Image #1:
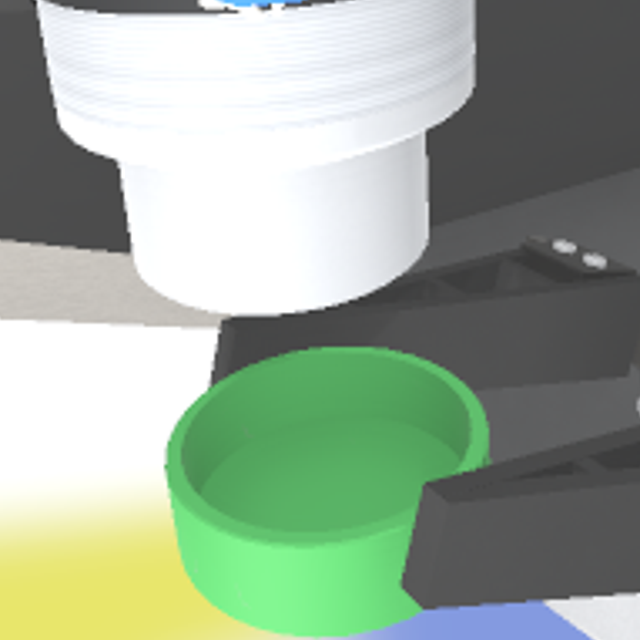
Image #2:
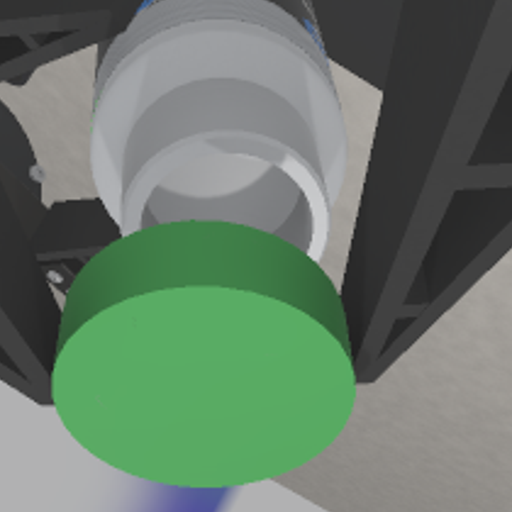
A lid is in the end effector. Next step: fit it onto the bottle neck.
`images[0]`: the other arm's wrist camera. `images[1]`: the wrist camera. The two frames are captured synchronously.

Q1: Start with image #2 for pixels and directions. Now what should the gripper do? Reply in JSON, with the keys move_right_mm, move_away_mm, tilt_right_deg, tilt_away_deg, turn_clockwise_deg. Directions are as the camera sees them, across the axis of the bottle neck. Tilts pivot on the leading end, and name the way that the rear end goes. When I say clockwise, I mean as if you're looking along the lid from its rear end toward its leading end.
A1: {"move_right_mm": 4.6, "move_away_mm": 1.0, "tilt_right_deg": 2, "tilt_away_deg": 0, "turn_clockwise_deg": 0}
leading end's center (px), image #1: [325, 430]
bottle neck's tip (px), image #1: [282, 241]
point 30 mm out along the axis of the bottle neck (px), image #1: [302, 447]
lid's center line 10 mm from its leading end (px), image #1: [333, 496]
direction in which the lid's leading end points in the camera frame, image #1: [-0.09, -0.95, -0.31]
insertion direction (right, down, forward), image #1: [-0.07, -0.93, -0.35]
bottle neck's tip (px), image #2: [227, 235]
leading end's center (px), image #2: [206, 339]
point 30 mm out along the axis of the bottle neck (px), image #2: [240, 367]
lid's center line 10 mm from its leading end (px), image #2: [206, 391]
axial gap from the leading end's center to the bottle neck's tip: 25 mm
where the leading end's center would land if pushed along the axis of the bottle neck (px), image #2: [199, 231]
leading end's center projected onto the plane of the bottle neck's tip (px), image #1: [310, 251]
